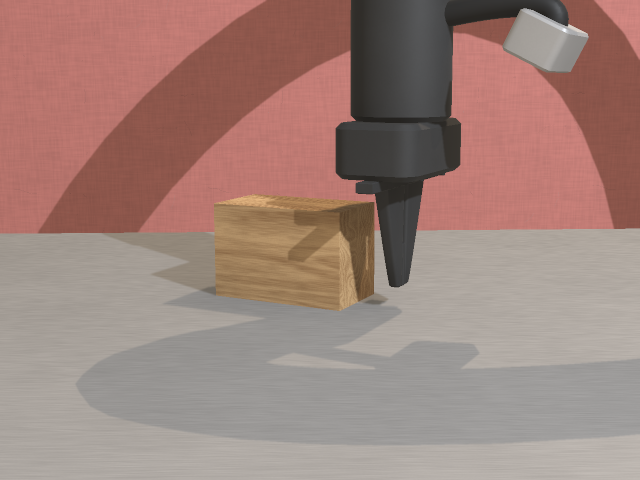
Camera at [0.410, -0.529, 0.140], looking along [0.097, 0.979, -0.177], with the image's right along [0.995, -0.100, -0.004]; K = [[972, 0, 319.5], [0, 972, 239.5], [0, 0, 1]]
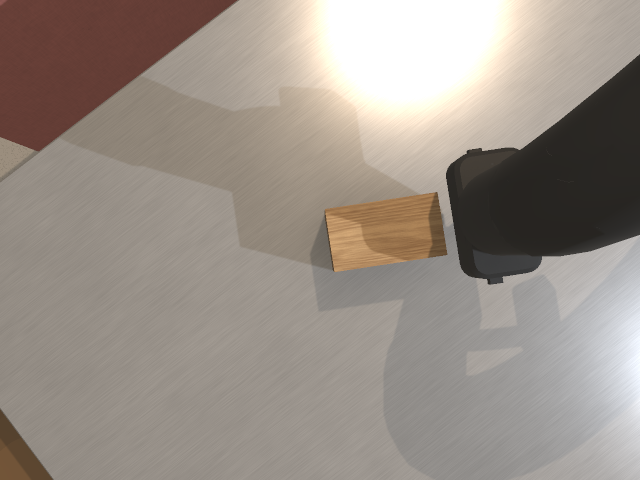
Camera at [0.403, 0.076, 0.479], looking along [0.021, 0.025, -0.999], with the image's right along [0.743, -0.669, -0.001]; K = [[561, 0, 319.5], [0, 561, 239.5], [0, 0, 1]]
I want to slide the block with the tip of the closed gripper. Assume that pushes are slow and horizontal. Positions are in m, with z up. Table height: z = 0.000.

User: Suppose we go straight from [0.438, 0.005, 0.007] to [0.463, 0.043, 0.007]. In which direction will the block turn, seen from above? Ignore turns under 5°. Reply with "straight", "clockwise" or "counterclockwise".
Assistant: counterclockwise
